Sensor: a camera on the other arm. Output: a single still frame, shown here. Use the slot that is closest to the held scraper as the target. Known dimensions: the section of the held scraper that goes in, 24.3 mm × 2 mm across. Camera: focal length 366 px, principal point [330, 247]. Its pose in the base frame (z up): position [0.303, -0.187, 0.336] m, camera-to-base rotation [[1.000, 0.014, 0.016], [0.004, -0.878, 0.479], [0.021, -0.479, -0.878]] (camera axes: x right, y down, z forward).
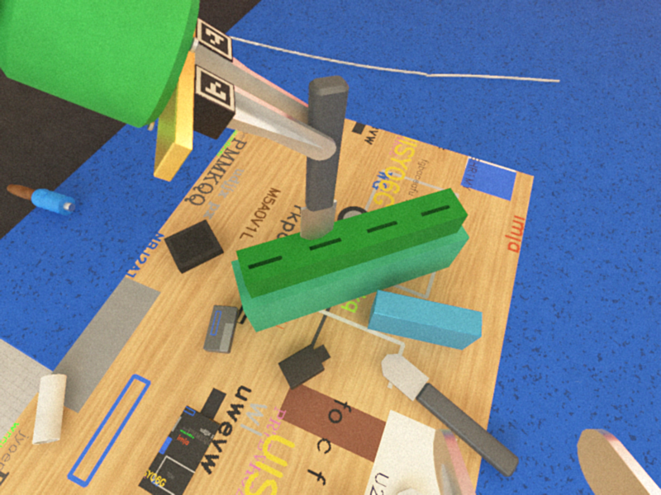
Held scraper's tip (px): [316, 238]
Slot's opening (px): [325, 244]
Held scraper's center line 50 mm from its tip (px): [320, 193]
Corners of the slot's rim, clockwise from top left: [308, 246], [340, 237], [341, 241], [310, 250]
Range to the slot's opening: 28.3 cm
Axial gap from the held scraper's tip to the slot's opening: 12.0 mm
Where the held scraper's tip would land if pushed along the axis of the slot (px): [316, 246]
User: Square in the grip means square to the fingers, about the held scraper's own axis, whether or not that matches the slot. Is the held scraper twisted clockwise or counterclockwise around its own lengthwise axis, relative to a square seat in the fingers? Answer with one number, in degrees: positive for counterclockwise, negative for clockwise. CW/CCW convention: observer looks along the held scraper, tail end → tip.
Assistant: +11
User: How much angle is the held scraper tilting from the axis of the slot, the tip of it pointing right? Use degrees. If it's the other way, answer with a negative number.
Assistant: -3
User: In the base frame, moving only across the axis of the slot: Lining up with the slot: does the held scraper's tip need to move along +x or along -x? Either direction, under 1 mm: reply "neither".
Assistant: +x
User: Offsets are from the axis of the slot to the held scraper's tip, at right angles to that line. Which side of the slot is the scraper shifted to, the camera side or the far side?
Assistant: The camera side, 1.9 mm.
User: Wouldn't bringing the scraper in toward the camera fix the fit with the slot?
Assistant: No
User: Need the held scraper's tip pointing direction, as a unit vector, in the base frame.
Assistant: [-0.06, -0.07, -1.00]
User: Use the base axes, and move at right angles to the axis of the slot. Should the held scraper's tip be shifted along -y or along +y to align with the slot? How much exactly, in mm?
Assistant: +y, 2.0 mm
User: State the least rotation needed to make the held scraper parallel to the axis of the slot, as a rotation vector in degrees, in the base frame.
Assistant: [4, -3, 0]
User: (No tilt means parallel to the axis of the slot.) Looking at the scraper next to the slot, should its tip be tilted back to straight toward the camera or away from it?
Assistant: Its tip should be tilted back away from the camera.
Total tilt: 5°
